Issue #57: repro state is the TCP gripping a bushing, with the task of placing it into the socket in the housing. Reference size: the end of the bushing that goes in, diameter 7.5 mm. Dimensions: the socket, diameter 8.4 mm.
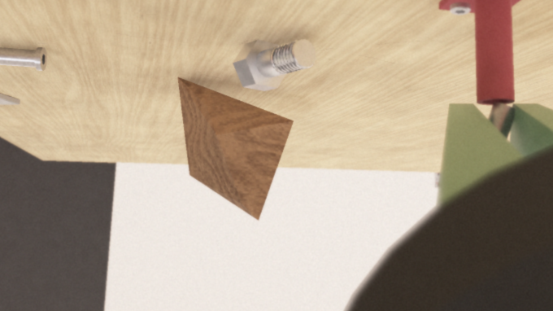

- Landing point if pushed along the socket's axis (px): (505, 102)
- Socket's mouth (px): (495, 101)
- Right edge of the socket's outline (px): (509, 101)
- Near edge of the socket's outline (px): (495, 99)
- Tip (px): (505, 106)
